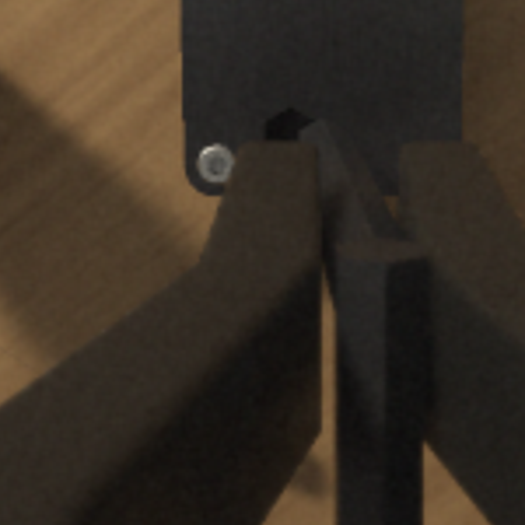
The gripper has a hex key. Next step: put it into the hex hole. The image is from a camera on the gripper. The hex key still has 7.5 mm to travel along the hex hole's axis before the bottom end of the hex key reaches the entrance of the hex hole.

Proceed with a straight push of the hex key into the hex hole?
No. Swing the hex key's back end 3° left, pivoting on its leading end. Move the hex key 5.0 mm left. Then slide it straight in.
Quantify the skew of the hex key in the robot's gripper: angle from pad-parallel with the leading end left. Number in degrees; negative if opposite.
3
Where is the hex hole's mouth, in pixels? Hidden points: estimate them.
(290, 136)
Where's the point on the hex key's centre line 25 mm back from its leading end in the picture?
(334, 174)
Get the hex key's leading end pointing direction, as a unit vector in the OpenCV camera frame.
[-0.05, -0.17, 0.98]
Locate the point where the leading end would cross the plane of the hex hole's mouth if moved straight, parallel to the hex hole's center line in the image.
(322, 135)
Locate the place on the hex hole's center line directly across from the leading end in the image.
(290, 145)
